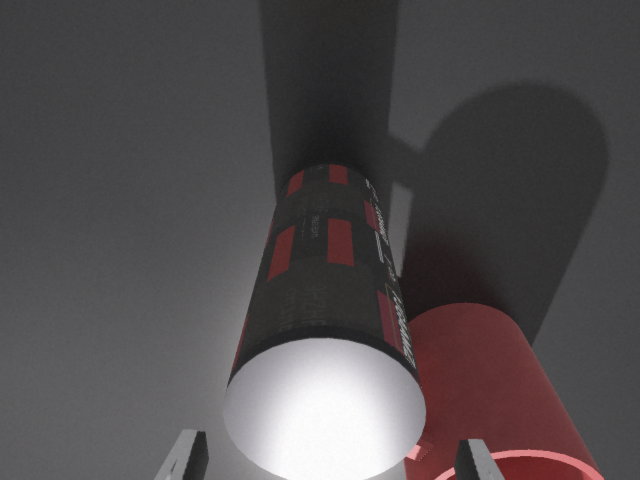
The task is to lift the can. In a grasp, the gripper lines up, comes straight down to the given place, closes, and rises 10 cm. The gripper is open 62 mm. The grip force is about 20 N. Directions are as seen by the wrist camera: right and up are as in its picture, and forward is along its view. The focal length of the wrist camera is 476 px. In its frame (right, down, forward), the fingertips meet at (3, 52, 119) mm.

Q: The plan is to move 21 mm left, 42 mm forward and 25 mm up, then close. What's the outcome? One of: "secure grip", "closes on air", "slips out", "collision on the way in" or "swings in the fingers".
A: collision on the way in

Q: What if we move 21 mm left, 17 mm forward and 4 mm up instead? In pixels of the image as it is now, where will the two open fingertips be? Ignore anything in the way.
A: (146, 407) and (363, 414)

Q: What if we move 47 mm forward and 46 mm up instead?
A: (239, 253) and (417, 258)

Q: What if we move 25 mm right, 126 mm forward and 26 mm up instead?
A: (313, 288) and (434, 292)

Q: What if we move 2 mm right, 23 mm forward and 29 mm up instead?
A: (231, 315) and (439, 321)
